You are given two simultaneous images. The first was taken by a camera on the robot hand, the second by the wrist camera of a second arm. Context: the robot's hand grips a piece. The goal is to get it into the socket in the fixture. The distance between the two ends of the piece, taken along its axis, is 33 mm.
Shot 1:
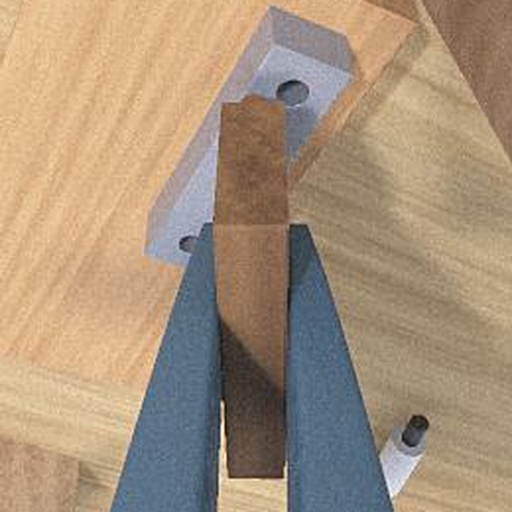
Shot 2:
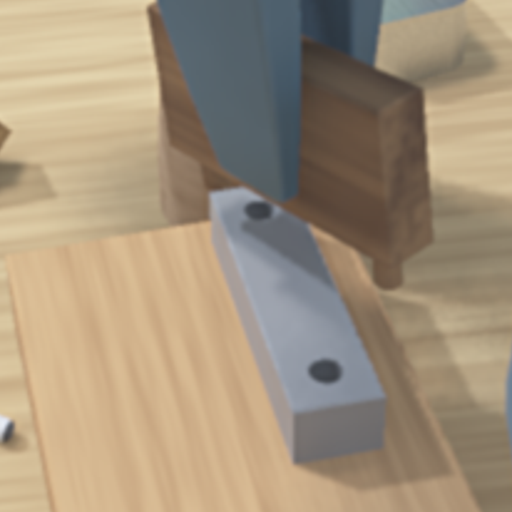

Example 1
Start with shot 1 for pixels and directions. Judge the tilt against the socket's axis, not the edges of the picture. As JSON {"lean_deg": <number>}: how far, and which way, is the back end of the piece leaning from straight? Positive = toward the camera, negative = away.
{"lean_deg": 6}
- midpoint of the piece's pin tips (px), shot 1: (255, 205)
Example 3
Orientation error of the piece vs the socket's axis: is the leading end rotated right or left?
right
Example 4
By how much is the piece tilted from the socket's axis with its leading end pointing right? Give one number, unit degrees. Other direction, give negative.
2
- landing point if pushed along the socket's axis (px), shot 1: (254, 170)
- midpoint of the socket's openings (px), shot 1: (238, 175)
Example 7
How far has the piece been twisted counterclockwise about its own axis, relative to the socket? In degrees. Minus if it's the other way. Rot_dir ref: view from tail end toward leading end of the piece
27
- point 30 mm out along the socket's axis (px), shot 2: (290, 122)
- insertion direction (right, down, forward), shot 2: [0.07, 0.79, 0.61]
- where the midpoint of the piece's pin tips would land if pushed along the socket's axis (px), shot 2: (298, 273)
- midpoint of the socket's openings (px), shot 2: (290, 285)
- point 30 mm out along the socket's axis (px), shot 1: (241, 326)
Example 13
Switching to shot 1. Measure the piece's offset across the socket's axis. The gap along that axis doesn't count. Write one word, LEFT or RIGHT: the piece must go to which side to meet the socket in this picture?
LEFT
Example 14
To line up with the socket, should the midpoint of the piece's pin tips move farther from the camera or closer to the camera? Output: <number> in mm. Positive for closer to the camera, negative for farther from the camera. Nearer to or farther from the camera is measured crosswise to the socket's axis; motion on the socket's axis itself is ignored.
-1.2
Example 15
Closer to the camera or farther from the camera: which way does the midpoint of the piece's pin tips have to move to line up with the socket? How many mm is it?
1.2 mm farther
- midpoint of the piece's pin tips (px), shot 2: (298, 233)
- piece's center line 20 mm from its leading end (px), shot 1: (254, 298)
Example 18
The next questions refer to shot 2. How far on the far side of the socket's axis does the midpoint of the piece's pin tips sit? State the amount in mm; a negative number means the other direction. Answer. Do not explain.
2.6
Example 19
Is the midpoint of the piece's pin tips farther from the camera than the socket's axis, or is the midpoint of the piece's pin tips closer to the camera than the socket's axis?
farther
